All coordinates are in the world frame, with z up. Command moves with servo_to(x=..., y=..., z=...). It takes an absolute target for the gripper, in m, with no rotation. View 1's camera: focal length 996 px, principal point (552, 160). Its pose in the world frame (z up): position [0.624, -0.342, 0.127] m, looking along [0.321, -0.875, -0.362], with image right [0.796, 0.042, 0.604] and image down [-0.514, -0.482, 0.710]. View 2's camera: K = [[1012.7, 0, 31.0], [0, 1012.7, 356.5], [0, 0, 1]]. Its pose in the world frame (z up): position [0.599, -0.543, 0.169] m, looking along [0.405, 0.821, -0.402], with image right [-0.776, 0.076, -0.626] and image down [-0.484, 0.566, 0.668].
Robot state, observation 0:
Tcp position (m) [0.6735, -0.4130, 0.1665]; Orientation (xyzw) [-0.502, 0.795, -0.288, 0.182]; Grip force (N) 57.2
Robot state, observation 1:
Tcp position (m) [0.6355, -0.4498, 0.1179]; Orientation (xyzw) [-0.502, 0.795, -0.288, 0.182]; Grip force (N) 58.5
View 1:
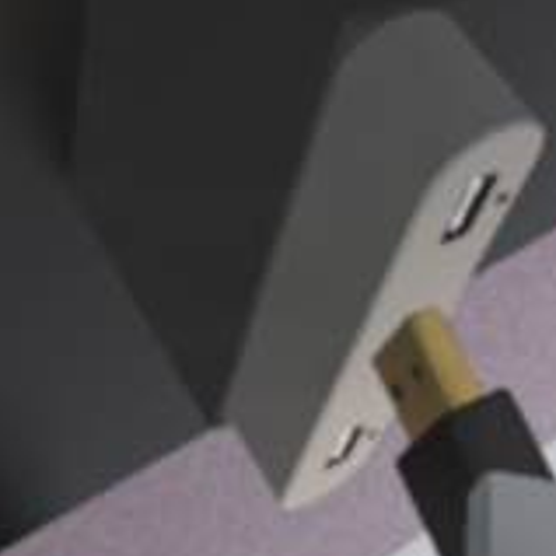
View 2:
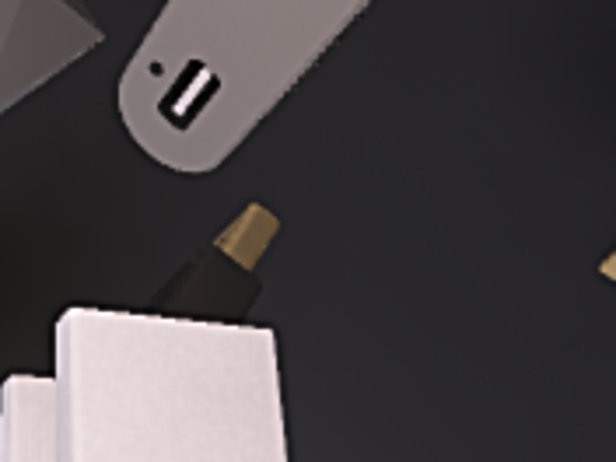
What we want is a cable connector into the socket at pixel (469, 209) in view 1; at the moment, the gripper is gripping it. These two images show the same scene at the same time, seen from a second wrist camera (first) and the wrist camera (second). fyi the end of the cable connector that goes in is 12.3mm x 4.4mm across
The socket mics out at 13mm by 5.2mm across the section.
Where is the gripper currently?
[0.6355, -0.4498, 0.1179]
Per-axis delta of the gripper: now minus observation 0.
[-0.0380, -0.0368, -0.0486]
